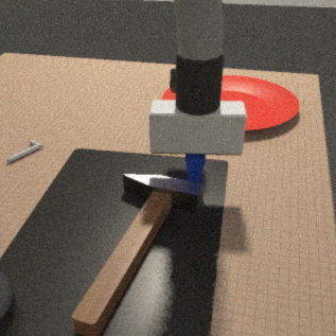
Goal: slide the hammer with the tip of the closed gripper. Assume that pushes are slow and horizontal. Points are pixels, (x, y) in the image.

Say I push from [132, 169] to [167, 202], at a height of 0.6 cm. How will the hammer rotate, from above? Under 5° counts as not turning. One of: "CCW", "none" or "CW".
none
